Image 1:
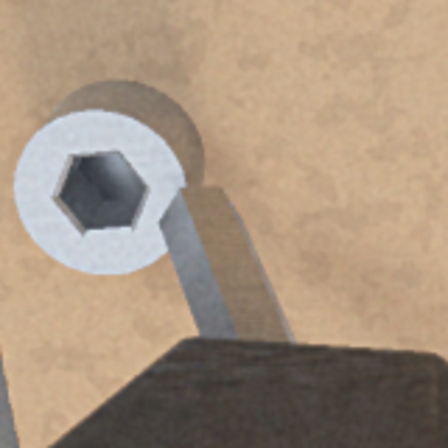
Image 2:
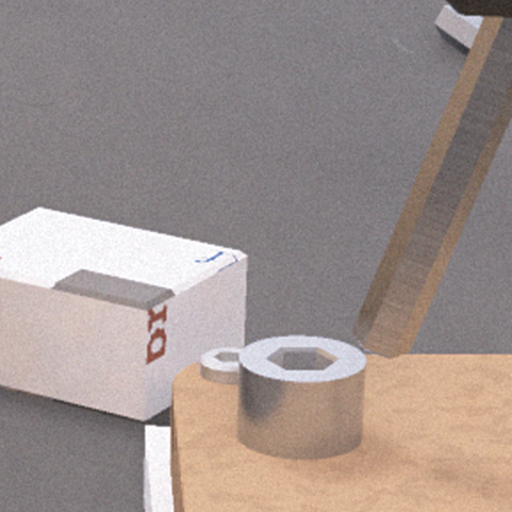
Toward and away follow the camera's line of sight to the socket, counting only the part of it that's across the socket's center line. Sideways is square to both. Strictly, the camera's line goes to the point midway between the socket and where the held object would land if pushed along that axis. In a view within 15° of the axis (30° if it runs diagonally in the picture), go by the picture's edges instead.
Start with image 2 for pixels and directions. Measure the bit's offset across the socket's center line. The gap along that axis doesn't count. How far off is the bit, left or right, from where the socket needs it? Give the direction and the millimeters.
6.7 mm right

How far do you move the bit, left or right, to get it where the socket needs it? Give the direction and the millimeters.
6.7 mm left

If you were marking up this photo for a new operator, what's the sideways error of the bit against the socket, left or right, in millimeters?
Right, 6.7 mm

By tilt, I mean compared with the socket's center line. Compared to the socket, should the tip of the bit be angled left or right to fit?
Right.

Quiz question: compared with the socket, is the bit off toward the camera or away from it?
Toward it

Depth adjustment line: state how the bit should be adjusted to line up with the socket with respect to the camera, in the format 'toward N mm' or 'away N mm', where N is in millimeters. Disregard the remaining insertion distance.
away 1.0 mm

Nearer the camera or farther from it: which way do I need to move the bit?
Farther from it.

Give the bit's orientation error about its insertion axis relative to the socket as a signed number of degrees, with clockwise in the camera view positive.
9.4°

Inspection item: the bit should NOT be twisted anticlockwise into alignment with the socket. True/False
False

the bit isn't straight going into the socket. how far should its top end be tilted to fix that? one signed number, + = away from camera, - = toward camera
+5.7°
